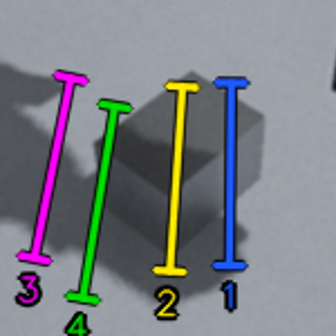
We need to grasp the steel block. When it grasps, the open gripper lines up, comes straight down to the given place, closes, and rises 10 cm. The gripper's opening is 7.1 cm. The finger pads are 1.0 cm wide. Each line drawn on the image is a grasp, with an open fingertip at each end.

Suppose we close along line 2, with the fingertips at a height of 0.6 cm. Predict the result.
It's held firmly, and lifts cleanly.
